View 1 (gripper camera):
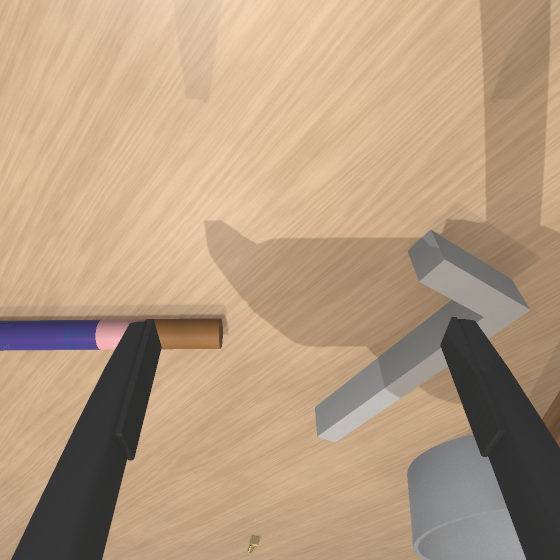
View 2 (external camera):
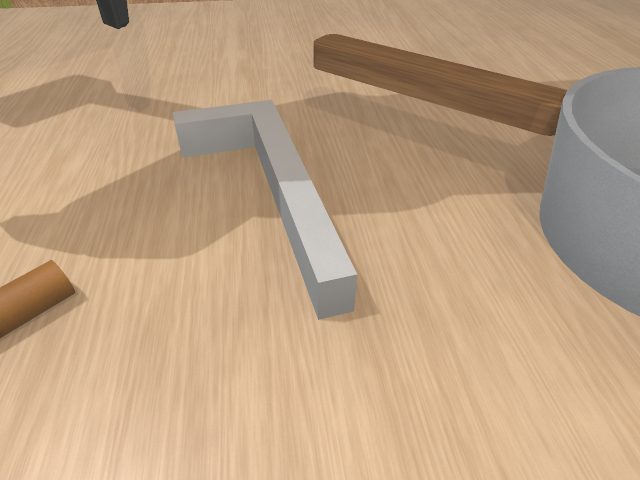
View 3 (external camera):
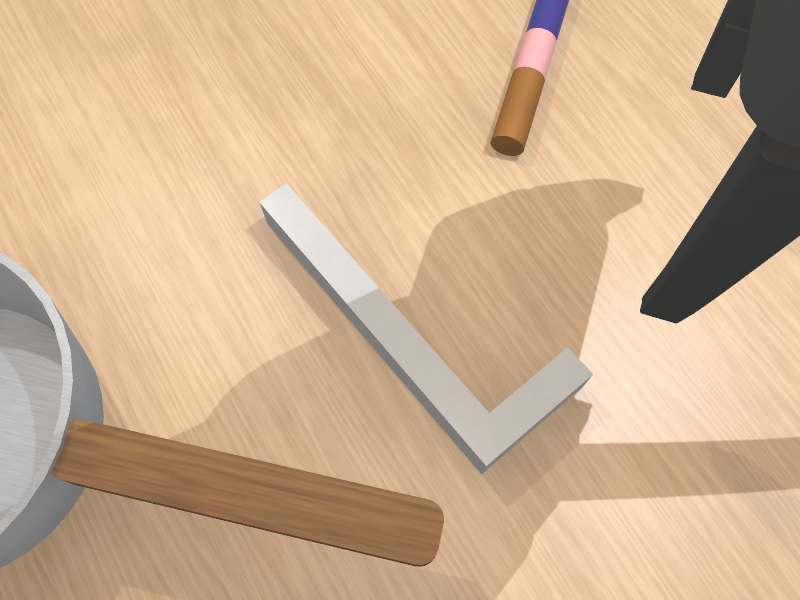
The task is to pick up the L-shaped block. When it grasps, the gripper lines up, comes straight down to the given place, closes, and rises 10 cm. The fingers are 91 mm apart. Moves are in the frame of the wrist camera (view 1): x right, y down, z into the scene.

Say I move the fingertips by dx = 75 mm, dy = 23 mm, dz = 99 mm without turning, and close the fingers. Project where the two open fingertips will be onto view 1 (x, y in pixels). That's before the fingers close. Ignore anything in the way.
(345, 352) and (510, 351)

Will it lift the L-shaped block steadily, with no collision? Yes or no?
Yes
